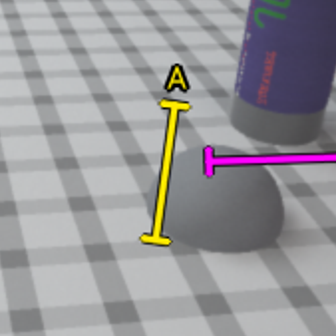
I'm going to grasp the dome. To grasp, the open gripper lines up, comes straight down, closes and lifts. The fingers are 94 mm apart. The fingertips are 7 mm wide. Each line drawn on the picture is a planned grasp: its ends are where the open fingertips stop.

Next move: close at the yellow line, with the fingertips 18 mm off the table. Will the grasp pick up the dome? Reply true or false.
false
